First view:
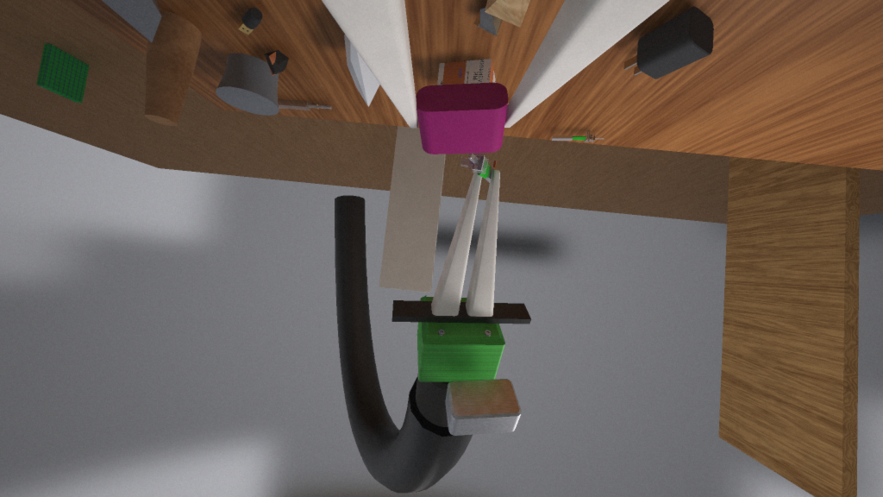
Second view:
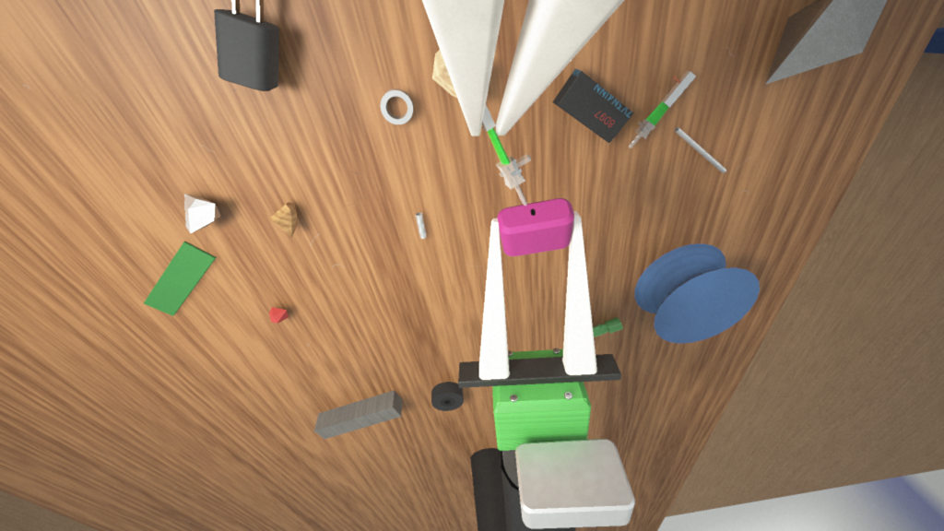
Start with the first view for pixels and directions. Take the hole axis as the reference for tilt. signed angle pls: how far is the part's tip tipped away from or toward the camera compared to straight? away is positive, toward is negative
-29°
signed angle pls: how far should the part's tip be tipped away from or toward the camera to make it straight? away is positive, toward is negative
+29°
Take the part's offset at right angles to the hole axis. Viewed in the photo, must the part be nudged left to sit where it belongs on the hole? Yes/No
Yes
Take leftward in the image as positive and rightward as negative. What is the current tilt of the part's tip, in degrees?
16°
